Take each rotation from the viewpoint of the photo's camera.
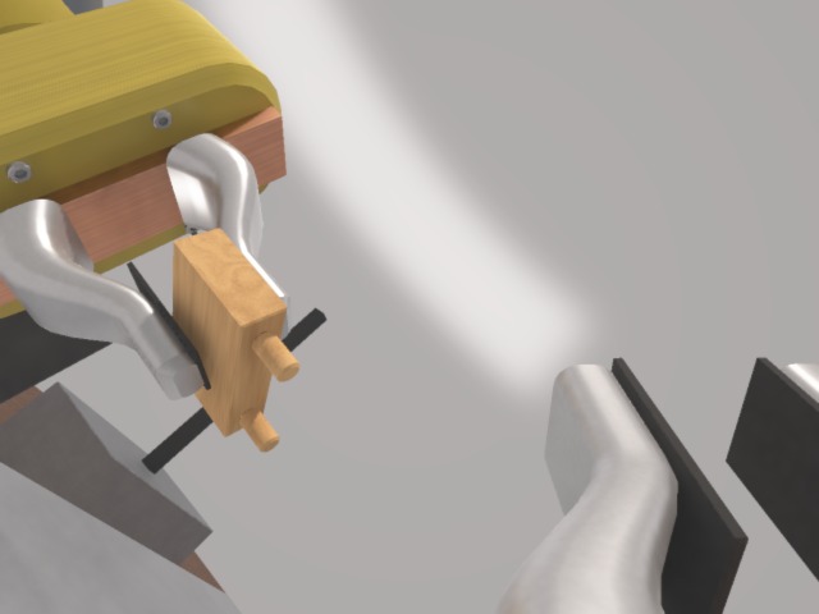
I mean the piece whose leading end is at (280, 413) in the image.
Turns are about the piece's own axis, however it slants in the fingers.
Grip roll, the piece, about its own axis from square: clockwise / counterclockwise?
Clockwise
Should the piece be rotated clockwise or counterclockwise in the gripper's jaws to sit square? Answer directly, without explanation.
Counterclockwise
